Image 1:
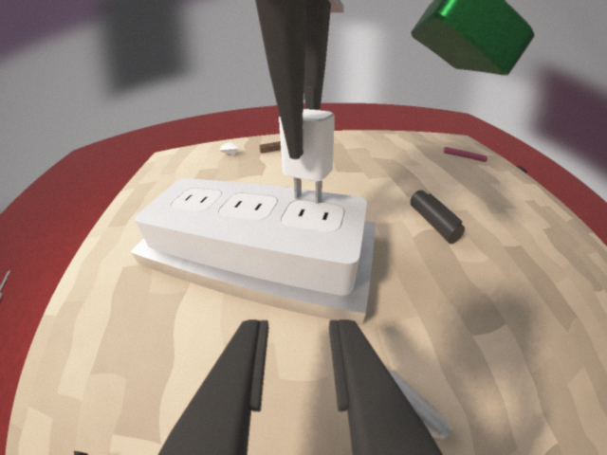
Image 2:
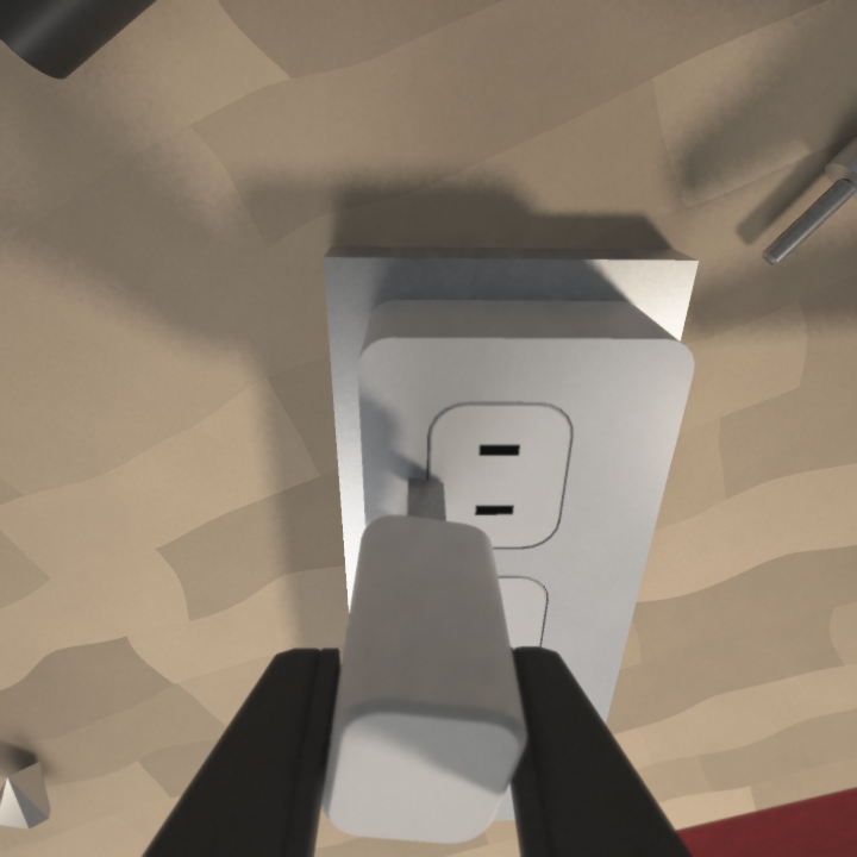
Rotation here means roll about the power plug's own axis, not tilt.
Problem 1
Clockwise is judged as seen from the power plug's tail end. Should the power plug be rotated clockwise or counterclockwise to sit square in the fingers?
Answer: Counterclockwise
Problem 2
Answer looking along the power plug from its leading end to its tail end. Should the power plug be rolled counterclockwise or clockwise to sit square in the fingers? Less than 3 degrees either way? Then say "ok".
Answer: Clockwise
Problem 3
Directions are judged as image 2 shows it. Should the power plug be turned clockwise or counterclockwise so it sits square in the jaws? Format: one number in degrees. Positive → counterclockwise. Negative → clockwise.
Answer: 10
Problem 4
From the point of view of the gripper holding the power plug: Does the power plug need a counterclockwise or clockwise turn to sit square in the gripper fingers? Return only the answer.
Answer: Counterclockwise
